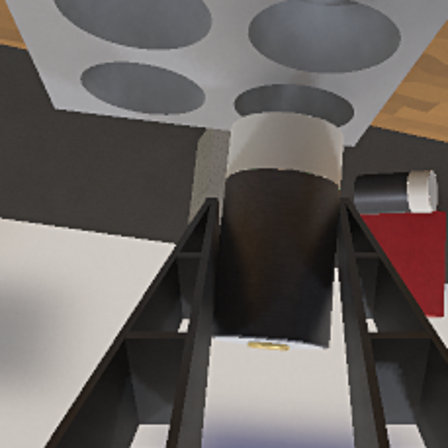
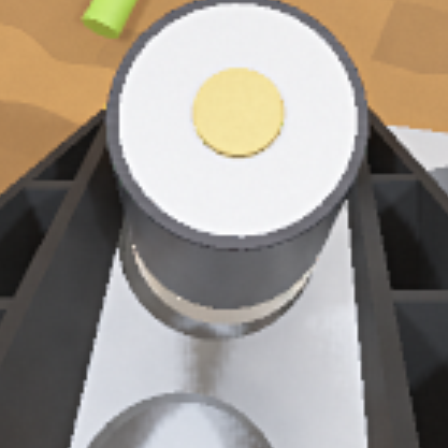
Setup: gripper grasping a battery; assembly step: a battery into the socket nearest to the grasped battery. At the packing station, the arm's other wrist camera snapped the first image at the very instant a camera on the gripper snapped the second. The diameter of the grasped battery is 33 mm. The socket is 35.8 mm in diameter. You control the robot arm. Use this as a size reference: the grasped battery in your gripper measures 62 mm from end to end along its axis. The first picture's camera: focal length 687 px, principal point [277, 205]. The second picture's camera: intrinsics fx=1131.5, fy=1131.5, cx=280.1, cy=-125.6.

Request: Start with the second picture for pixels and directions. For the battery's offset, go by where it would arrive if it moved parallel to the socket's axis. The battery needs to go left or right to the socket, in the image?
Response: Left
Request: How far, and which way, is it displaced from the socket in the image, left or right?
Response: 1.3 mm right
